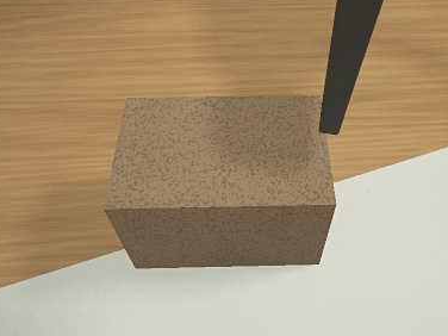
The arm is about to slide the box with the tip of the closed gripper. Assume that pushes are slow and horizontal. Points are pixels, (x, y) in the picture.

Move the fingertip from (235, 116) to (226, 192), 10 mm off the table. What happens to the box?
It slides along with almost no turn.

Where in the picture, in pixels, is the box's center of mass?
(225, 183)
